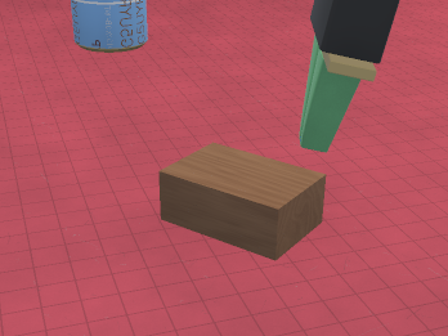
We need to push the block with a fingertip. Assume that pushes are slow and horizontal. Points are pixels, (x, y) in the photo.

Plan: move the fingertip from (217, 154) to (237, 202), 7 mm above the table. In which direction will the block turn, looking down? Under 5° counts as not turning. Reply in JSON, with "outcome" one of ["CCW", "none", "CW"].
{"outcome": "CCW"}
